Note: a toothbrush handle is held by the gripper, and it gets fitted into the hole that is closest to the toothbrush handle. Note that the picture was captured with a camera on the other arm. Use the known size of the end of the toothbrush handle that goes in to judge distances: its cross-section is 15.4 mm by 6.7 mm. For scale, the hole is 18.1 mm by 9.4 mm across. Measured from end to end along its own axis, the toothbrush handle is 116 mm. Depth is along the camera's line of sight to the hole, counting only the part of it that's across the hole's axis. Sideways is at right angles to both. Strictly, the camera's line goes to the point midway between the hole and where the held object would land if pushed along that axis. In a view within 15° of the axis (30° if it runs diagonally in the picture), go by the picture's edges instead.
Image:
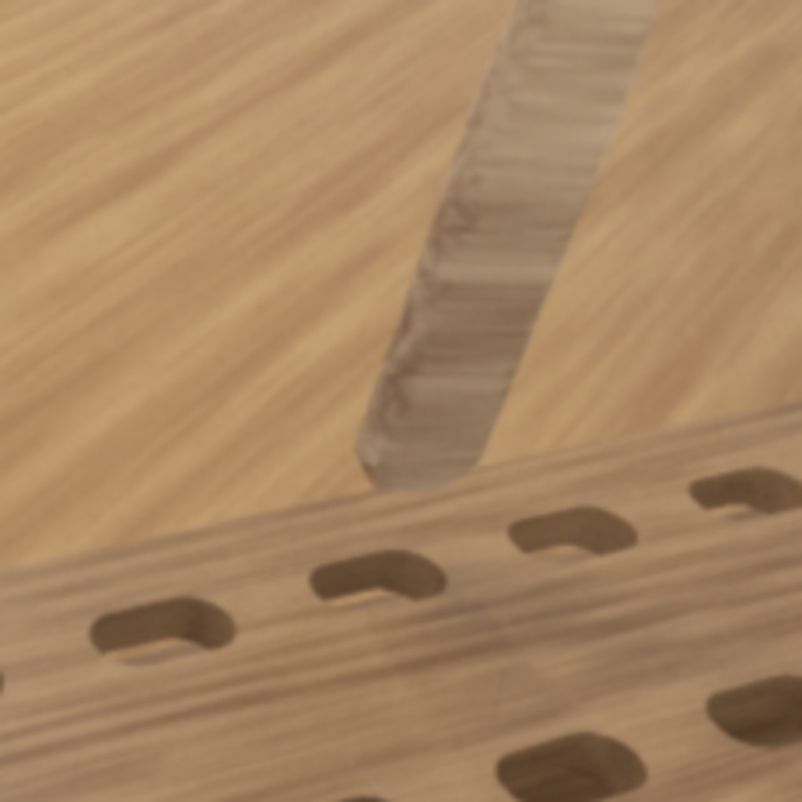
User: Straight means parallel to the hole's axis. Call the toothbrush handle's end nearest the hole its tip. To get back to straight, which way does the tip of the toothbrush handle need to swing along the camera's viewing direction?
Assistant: Away from the camera
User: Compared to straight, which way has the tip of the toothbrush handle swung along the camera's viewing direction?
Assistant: Toward the camera
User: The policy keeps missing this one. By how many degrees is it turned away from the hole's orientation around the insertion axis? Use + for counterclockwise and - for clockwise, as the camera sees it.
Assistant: -14°
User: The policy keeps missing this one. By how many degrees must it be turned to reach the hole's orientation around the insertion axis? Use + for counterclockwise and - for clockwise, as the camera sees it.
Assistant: 14°
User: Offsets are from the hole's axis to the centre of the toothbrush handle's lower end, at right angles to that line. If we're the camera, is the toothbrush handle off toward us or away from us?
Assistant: away from us
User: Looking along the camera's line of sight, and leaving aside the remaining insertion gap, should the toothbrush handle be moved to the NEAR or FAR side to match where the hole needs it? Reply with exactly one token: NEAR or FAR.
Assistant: NEAR
